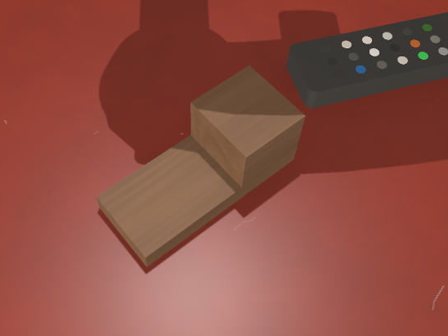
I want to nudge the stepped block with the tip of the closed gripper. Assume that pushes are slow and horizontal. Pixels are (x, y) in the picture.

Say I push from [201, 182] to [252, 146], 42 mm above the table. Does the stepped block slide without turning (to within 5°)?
No
